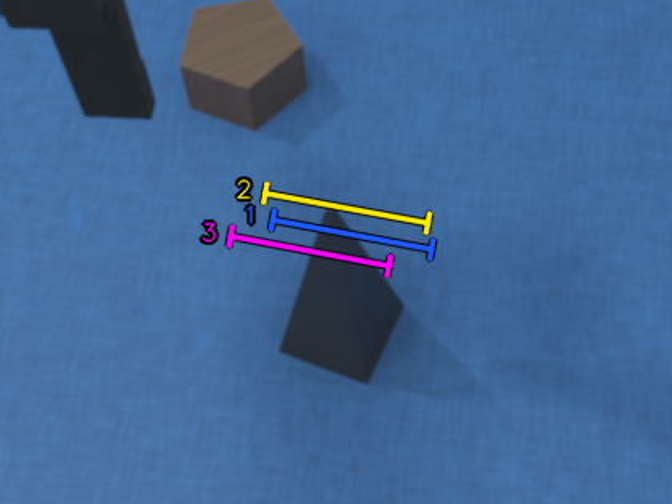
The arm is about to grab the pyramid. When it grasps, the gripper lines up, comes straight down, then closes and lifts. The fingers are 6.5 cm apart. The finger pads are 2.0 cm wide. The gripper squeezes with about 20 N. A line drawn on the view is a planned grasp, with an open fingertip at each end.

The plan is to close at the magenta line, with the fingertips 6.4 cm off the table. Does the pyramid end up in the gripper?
Yes.
